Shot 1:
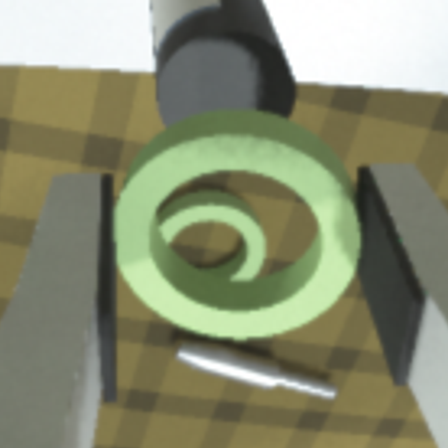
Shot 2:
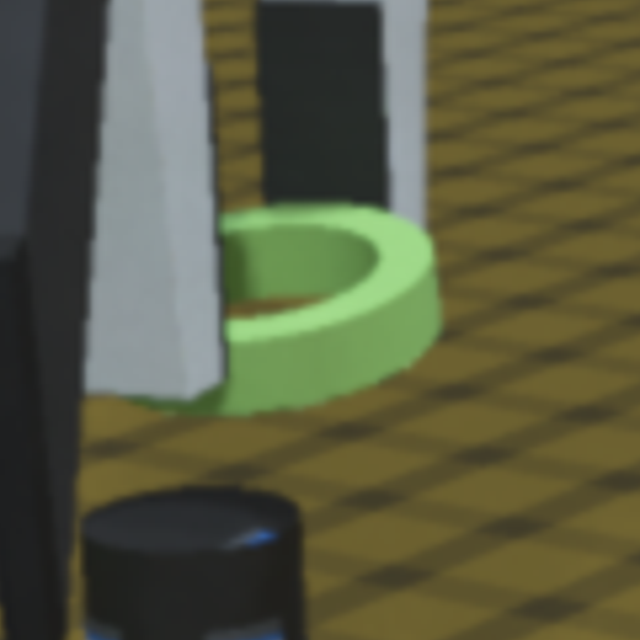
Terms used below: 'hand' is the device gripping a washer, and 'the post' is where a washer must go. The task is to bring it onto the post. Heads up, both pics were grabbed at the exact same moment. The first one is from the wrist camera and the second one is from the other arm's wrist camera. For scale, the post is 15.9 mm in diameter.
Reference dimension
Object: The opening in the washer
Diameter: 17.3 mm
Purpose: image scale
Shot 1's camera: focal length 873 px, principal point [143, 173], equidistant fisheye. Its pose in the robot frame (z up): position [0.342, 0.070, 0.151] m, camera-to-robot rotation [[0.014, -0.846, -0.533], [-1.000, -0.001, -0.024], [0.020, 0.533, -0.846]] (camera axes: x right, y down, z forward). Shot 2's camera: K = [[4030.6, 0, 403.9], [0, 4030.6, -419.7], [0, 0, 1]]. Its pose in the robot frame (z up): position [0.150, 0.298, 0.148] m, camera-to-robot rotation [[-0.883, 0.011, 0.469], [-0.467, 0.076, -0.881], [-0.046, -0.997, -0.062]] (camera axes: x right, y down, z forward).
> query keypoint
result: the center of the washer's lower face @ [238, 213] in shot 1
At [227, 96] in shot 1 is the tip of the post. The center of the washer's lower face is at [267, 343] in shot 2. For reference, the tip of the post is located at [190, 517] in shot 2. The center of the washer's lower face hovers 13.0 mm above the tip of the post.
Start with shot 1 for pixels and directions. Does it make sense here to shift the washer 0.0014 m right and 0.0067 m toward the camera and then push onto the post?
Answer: Not yet. Swing the washer's back end 9° right and 2° away from the camera, pivoting on its leading end. Then make that move, and slide it straight on.
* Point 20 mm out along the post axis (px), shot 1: [249, 195]
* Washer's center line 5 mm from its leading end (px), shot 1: [235, 242]
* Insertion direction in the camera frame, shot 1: [-0.02, -0.53, 0.85]
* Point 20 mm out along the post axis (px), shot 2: [176, 239]
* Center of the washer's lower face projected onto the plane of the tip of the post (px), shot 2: [276, 526]
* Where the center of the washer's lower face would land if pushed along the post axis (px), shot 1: [225, 149]
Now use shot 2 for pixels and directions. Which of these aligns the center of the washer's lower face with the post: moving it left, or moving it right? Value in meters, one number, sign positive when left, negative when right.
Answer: 0.0060
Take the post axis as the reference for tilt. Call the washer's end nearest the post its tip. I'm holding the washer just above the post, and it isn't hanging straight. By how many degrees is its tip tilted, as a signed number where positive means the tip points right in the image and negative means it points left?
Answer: 5°
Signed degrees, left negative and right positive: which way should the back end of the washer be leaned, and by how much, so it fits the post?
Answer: +5°
